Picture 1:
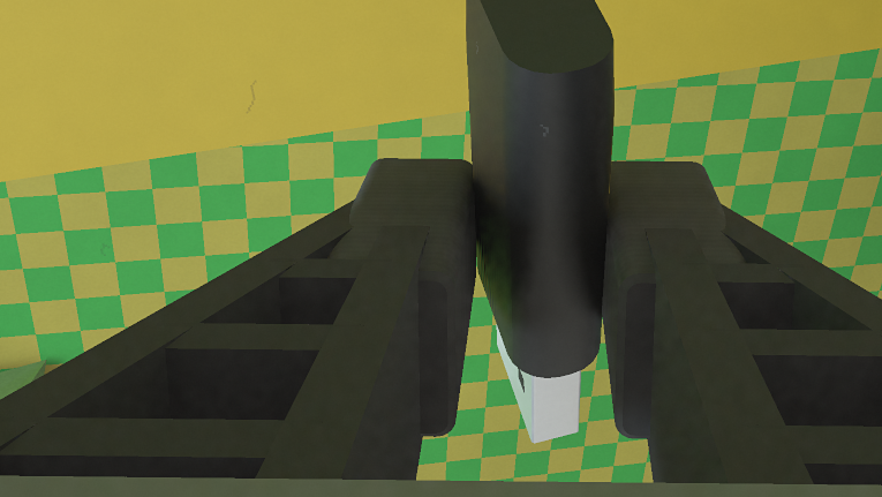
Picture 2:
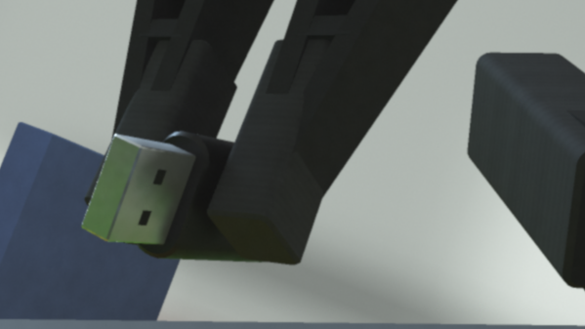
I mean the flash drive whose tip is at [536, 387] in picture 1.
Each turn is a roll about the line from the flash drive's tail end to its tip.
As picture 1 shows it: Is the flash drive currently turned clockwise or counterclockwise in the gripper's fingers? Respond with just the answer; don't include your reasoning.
Counterclockwise
